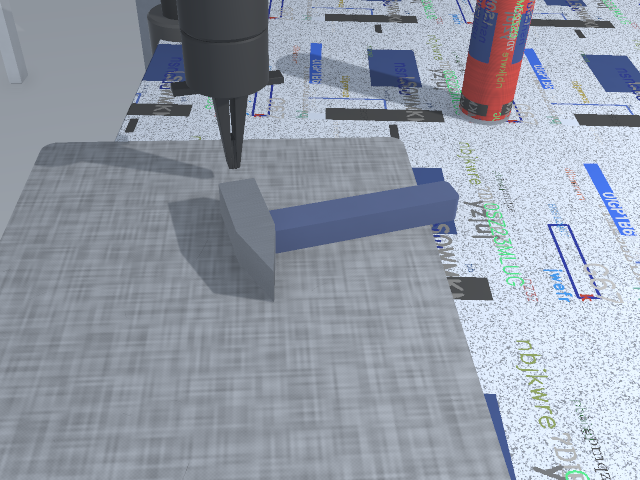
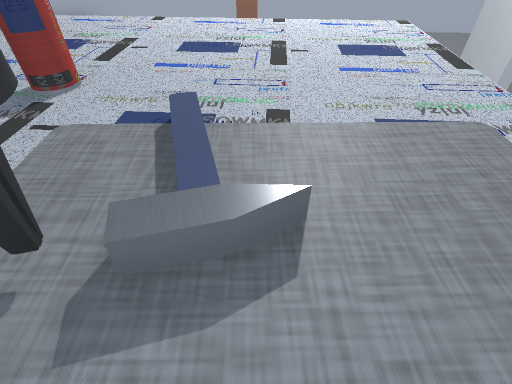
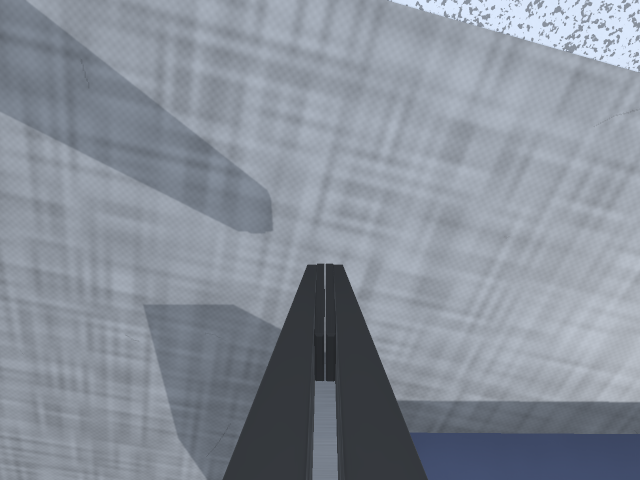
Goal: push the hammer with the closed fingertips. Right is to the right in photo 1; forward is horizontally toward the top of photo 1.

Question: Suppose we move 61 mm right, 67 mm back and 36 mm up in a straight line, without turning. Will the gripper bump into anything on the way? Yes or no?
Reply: No
